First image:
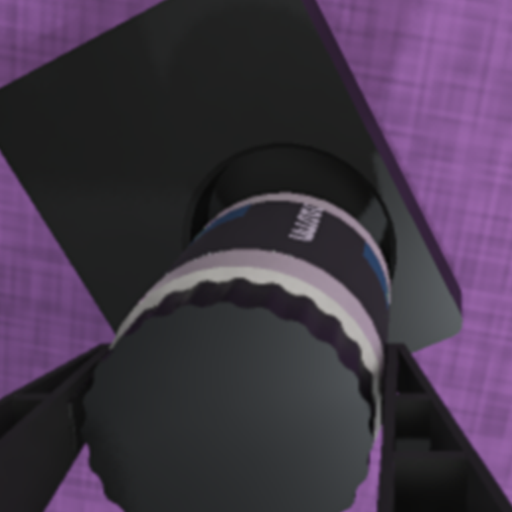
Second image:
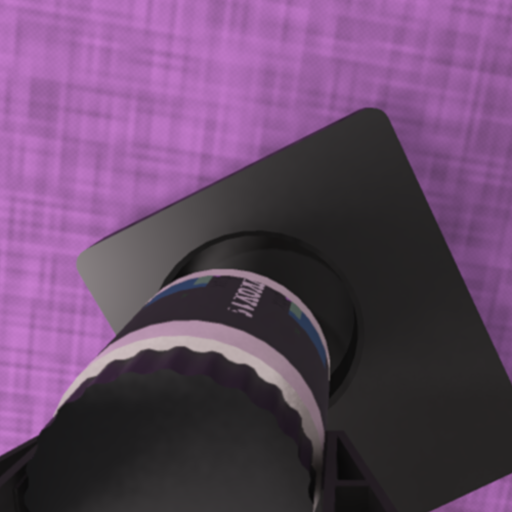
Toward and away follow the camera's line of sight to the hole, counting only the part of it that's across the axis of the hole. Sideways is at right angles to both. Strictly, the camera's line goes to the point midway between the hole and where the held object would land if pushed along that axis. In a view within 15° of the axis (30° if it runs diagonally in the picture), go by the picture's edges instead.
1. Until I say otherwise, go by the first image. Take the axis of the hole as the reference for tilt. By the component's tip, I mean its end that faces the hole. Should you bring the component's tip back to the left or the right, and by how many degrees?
The right, 2°
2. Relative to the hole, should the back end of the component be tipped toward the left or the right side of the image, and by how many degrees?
Toward the left side, 2 degrees
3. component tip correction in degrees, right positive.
2
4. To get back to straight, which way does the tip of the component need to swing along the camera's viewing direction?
Toward the camera
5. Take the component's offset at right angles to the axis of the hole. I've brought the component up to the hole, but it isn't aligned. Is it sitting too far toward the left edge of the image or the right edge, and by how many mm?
The right edge, 5.8 mm
